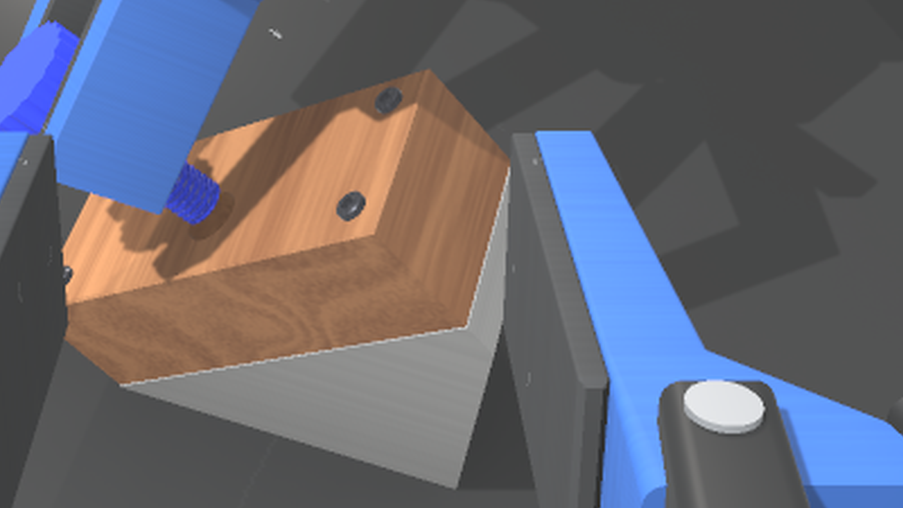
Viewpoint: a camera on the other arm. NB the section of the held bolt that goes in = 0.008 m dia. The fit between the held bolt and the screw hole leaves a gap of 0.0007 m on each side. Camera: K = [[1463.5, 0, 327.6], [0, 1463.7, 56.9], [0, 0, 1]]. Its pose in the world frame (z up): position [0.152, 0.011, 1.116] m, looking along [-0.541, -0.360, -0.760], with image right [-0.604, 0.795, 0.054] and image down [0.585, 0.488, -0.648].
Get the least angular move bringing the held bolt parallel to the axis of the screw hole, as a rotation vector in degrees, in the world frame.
[-3, -5, -4]
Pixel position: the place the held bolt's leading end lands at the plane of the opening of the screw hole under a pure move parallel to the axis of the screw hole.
[206, 206]
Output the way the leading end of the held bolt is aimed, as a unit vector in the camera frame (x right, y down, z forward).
[0.69, 0.55, 0.46]
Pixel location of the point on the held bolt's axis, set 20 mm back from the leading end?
[108, 137]
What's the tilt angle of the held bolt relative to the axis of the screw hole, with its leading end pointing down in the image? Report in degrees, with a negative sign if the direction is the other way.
-7
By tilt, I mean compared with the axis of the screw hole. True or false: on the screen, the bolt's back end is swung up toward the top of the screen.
False
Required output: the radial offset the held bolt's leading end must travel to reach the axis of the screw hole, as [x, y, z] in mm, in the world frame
[1.7, 2.5, 1.6]
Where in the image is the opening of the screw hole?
[211, 216]
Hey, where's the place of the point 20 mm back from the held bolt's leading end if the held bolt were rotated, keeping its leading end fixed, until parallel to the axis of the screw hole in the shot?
[120, 125]
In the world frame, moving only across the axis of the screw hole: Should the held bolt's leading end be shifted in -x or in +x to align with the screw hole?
+x
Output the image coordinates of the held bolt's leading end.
[204, 204]
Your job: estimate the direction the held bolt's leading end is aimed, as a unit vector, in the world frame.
[-0.34, 0.65, -0.67]
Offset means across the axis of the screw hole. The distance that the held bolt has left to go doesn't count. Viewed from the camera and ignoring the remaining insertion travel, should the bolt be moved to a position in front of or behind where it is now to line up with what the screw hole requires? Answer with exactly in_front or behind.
in_front
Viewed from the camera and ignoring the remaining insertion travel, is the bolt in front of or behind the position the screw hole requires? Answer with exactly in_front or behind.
behind
